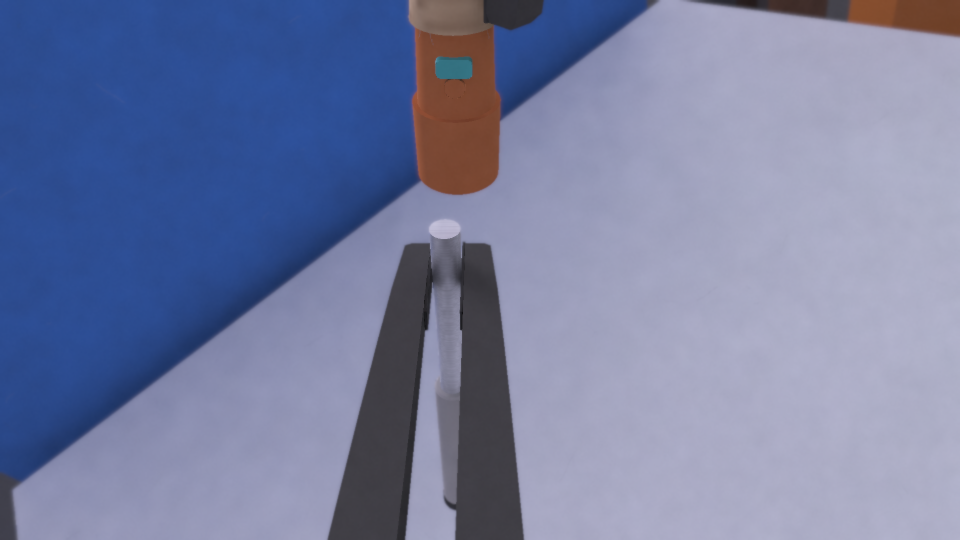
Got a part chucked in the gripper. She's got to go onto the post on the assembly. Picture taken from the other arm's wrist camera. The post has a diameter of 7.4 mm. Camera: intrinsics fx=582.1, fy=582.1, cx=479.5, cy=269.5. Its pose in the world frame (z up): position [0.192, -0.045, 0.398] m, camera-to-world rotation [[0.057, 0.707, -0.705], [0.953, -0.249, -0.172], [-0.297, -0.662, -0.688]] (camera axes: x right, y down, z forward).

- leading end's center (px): [458, 171]
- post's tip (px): [444, 228]
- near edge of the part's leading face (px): [460, 195]
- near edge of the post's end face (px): [444, 238]
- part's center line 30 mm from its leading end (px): [454, 32]
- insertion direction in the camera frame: [0.00, 0.74, 0.68]
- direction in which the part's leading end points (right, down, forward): [0.00, 0.71, 0.71]
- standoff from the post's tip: 15.6 mm
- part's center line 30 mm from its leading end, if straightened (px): [454, 29]
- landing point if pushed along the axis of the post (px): [460, 228]
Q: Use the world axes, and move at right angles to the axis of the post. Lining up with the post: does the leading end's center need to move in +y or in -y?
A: -y
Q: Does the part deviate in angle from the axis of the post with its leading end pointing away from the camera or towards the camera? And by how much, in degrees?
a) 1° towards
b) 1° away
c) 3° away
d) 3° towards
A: c
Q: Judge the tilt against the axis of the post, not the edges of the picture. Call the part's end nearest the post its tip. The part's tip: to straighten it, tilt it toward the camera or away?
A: Toward, by 3°.
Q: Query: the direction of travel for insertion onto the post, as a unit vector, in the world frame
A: [0.04, -0.30, -0.95]
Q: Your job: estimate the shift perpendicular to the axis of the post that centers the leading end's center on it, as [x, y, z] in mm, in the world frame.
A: [0.1, -3.5, 1.1]
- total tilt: 3°
